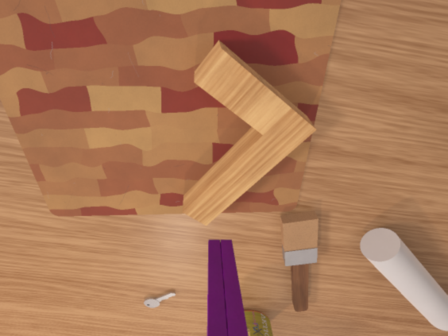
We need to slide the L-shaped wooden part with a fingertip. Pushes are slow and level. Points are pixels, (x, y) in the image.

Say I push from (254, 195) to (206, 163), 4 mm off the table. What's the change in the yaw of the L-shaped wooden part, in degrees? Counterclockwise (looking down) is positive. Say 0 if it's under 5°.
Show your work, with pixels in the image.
In the image, it goes mostly left.
The center of mass is at (241, 143). Projected to the push's height, it's at (240, 138).
The push's line passes below the center of mass.
Pushing left, below the center of mass, turns it clockwise.
Answer: -29
